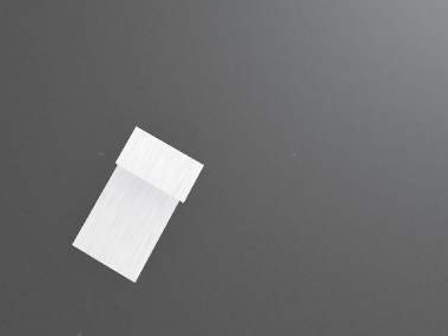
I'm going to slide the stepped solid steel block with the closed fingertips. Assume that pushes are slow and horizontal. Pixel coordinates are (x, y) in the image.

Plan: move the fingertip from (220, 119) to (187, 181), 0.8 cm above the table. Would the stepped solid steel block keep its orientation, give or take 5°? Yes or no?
No
